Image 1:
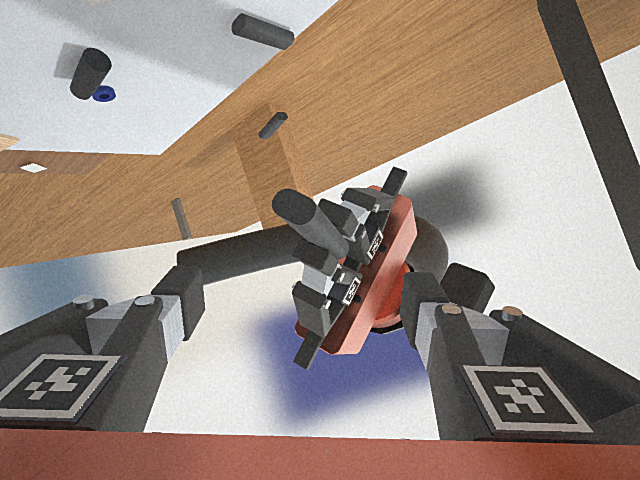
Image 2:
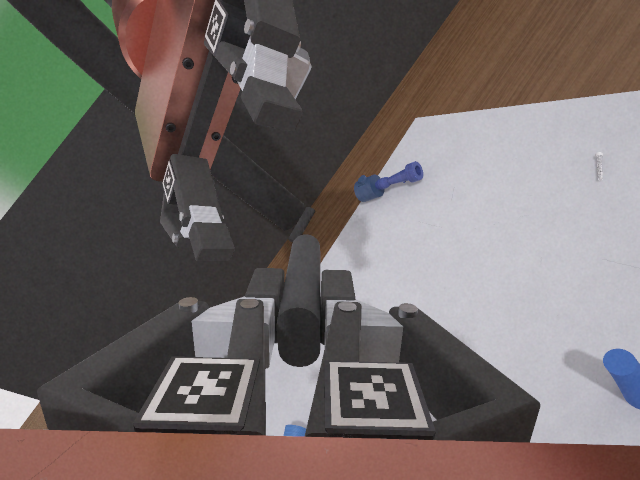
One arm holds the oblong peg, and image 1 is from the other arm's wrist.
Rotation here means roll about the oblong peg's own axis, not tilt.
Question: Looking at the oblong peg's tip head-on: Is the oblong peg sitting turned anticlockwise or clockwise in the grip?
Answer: Clockwise
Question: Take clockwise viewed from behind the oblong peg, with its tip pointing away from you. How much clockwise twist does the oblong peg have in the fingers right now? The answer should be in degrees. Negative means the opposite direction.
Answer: -3
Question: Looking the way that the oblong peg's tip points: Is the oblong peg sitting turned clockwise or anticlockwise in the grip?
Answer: Anticlockwise
